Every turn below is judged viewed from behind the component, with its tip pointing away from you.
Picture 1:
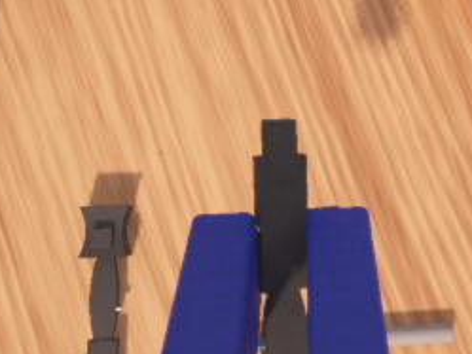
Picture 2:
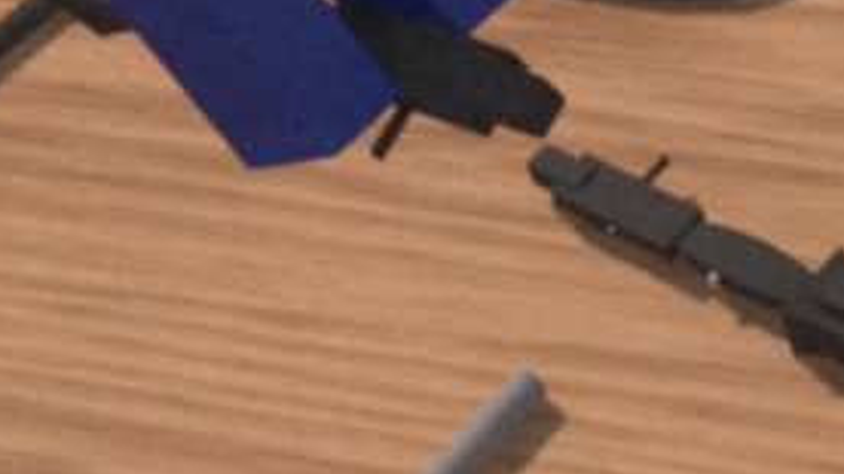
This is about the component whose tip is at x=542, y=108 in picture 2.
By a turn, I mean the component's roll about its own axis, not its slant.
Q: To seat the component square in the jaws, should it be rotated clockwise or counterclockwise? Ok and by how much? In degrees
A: 21° counterclockwise

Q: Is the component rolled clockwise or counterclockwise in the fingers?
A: Clockwise
